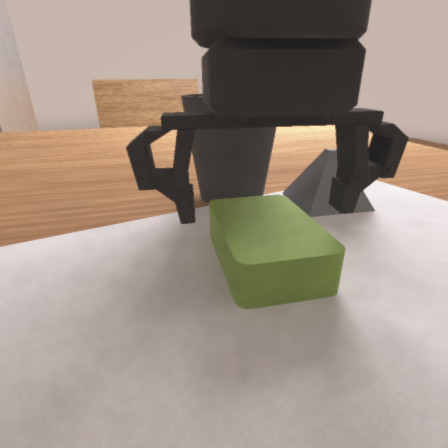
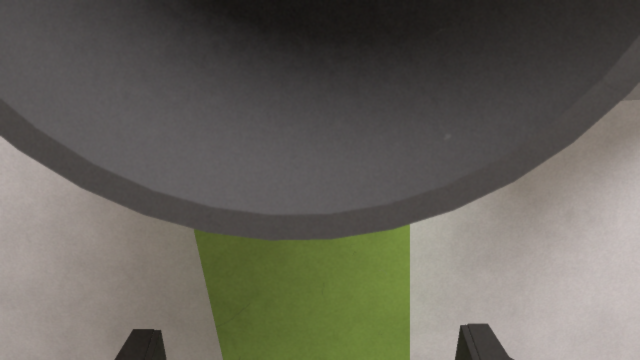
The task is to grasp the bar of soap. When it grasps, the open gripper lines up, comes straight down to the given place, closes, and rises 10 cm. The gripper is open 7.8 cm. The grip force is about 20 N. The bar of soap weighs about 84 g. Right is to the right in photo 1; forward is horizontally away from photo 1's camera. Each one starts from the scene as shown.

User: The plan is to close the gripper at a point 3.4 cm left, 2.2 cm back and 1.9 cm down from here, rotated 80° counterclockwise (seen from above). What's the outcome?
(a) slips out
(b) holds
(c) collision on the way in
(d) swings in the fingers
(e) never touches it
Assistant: c

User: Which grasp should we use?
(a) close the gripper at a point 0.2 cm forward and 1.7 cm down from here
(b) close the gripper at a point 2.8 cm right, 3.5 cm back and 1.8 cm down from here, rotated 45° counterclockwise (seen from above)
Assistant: (a)

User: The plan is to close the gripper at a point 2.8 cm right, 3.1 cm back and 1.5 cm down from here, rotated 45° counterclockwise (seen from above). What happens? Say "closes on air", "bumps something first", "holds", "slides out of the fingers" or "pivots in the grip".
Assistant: slides out of the fingers

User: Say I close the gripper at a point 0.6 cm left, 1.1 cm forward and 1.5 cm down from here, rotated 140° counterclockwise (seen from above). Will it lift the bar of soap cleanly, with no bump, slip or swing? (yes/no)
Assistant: no

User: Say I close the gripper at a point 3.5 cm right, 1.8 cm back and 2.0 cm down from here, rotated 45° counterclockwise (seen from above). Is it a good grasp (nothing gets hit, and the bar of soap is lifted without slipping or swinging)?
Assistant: No.

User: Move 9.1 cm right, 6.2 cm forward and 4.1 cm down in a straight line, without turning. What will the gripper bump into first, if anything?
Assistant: The bar of soap

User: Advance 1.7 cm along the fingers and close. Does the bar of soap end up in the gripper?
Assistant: Yes

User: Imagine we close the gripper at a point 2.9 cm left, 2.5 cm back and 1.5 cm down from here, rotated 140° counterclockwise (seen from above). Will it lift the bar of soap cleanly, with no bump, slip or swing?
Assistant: No

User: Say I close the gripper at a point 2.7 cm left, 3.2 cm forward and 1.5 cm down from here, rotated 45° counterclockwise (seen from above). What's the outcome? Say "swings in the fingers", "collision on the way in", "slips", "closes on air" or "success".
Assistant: collision on the way in

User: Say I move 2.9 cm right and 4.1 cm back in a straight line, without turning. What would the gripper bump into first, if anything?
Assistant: Nothing
